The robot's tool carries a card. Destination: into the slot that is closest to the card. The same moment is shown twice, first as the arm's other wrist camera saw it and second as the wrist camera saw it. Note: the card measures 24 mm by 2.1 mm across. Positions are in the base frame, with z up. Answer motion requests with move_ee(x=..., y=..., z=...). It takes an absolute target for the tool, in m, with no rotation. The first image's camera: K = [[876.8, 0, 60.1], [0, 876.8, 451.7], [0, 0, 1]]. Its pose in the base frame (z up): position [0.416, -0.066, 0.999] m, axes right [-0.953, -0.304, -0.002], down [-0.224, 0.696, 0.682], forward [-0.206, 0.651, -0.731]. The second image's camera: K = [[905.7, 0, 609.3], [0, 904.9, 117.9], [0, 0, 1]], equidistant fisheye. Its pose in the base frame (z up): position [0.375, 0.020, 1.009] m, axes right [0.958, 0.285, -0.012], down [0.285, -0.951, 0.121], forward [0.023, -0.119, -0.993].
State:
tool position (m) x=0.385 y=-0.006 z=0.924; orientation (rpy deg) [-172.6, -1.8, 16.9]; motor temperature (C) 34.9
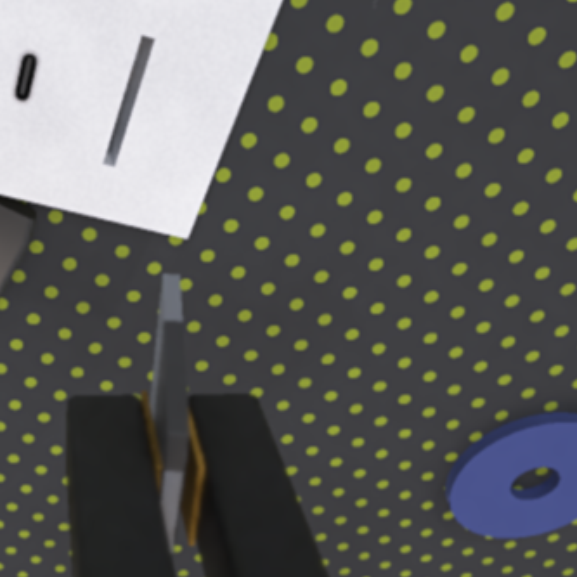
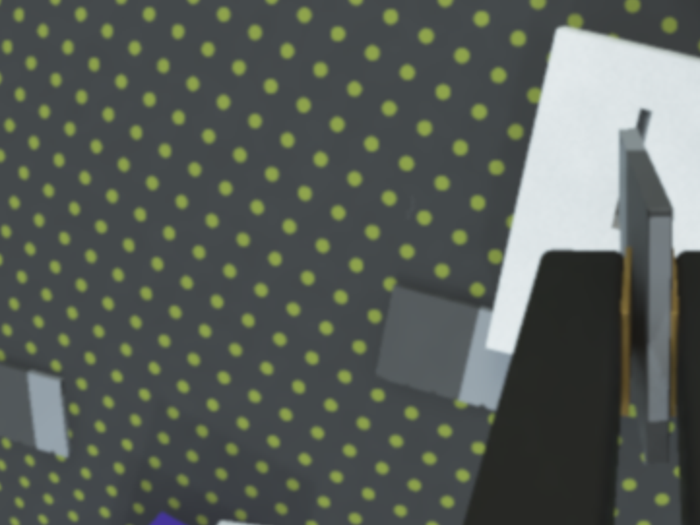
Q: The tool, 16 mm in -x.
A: move_ee(x=0.369, y=-0.006, z=0.924)
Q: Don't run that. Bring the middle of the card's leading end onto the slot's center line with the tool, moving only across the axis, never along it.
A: move_ee(x=0.388, y=-0.011, z=0.924)
